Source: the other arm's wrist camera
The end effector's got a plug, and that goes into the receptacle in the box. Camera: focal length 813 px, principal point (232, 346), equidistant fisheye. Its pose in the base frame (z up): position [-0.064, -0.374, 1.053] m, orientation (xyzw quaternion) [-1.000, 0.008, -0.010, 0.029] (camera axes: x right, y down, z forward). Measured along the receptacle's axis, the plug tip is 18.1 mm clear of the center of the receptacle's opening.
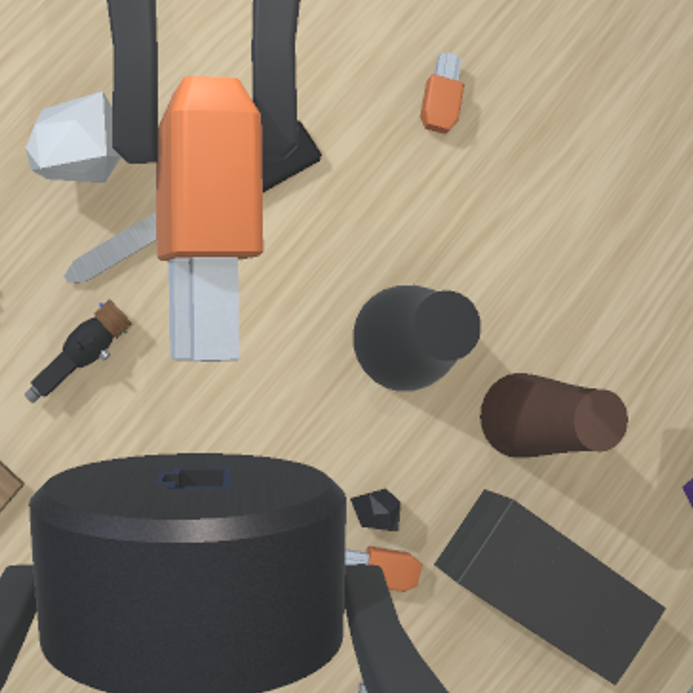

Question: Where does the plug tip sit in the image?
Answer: (209, 358)

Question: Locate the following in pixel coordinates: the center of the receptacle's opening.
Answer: (200, 477)

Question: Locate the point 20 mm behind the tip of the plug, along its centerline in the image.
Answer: (207, 225)

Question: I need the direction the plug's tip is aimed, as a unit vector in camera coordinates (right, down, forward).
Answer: [0.01, 1.00, 0.06]

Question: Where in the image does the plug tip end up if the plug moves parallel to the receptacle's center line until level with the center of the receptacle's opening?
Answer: (211, 476)

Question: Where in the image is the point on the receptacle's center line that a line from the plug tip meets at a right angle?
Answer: (198, 359)

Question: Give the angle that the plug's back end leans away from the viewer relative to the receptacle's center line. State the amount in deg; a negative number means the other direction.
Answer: 0

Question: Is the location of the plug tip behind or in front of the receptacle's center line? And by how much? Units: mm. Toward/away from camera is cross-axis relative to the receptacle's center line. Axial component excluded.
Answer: 1 mm behind

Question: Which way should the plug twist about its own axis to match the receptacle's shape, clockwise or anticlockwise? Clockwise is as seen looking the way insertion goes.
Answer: Clockwise

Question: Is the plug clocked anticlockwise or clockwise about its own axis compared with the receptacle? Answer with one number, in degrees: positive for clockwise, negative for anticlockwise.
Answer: -14

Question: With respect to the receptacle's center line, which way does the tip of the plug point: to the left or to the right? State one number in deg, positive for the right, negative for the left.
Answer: 0

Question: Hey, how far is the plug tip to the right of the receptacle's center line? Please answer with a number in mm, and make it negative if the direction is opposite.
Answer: 2

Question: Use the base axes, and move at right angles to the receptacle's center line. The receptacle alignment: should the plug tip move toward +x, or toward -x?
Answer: -x

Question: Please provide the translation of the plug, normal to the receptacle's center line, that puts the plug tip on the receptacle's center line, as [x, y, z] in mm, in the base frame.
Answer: [-1.6, -0.1, 1.0]

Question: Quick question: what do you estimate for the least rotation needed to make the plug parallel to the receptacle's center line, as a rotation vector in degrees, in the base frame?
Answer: [0, 0, 0]
